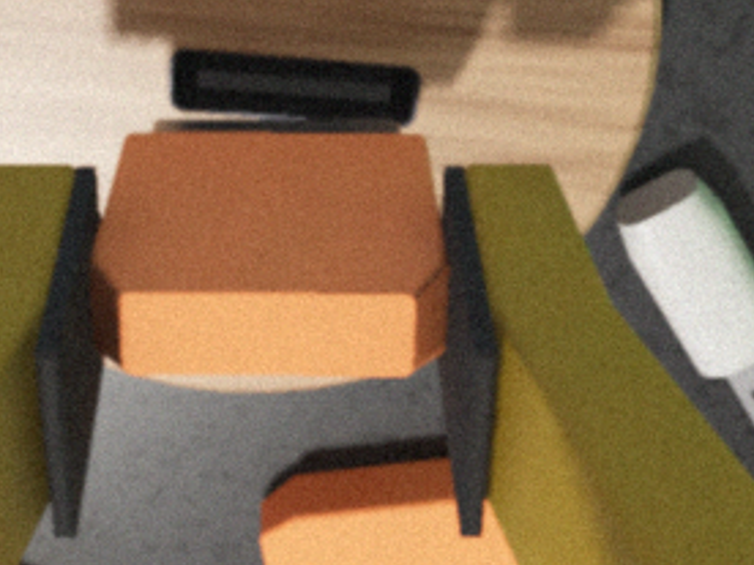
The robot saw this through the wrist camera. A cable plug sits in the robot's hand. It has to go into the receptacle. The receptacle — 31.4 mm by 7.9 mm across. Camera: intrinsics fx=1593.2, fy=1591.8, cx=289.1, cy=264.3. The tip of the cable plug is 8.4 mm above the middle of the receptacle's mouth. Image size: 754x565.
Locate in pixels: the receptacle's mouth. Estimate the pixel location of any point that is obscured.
(294, 88)
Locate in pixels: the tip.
(277, 146)
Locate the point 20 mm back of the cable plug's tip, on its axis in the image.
(273, 212)
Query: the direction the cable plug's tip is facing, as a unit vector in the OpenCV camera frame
[0.01, -0.44, 0.90]
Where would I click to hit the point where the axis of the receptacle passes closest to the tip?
(293, 116)
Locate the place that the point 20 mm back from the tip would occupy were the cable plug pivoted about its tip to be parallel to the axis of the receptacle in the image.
(274, 222)
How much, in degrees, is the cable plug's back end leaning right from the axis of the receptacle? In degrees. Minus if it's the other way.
0
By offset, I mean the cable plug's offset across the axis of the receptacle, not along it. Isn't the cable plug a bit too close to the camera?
No
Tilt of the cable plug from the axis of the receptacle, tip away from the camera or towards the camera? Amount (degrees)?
4° away
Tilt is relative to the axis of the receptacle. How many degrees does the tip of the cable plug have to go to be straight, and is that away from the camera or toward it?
4°, toward the camera
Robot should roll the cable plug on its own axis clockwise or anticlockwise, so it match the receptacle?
clockwise
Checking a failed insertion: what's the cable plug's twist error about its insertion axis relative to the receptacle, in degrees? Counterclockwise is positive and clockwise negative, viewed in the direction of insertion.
5°
